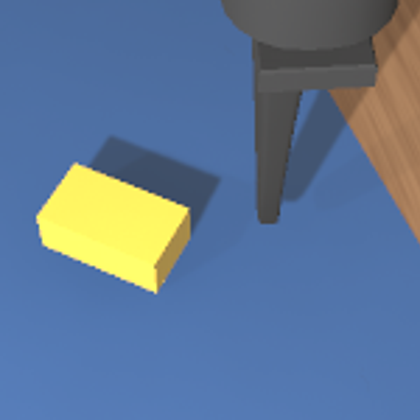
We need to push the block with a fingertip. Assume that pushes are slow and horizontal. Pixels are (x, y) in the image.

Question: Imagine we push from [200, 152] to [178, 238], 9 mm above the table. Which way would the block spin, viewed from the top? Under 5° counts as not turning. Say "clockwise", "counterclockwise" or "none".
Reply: clockwise
